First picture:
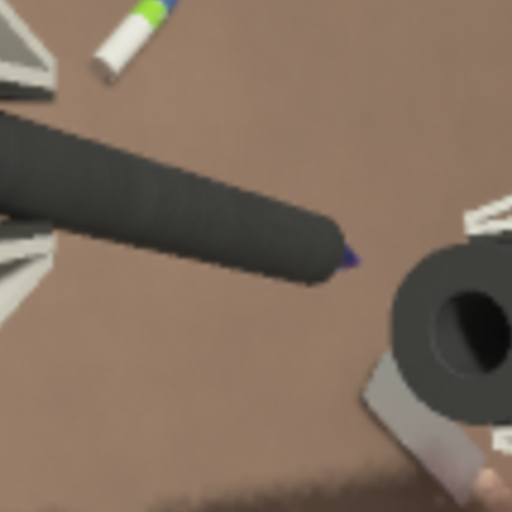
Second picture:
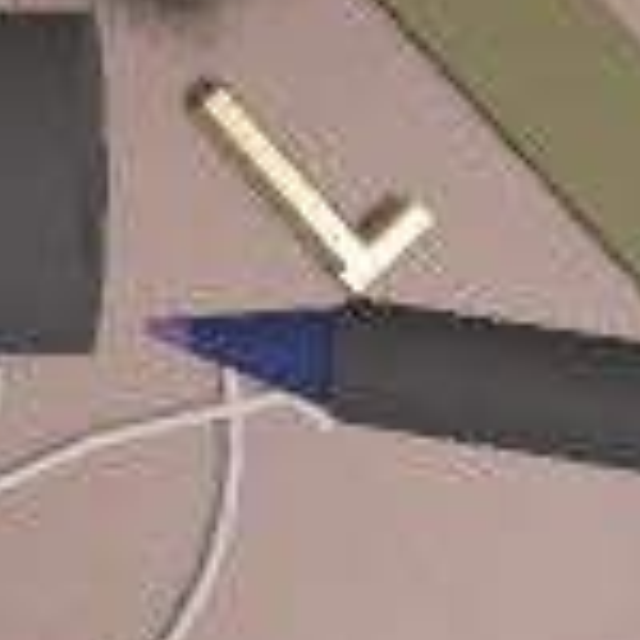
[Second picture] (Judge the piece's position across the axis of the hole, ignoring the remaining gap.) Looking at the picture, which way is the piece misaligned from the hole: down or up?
Down
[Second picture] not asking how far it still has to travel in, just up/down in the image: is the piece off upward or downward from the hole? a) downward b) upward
a
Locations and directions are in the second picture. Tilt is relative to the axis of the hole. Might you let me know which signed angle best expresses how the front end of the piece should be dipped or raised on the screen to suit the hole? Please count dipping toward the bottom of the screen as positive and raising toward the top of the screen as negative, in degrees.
+8.3°
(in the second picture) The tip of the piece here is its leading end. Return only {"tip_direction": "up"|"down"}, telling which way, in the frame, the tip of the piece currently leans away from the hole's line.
{"tip_direction": "up"}
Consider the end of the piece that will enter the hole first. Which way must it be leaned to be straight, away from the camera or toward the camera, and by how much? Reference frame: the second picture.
Toward the camera, 7.0°
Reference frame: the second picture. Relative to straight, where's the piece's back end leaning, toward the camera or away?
It's leaning toward the camera.
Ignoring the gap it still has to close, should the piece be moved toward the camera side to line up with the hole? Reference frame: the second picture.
Yes
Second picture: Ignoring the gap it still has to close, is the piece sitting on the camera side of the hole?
No
